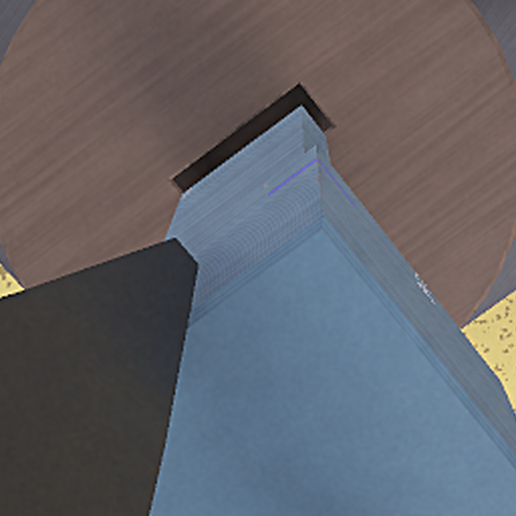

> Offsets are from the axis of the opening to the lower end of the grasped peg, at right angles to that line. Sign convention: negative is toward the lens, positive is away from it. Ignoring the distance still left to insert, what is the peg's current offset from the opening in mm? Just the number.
0.9

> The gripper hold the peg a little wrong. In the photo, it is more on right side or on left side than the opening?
Right side

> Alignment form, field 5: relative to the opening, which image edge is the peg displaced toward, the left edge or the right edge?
Right edge
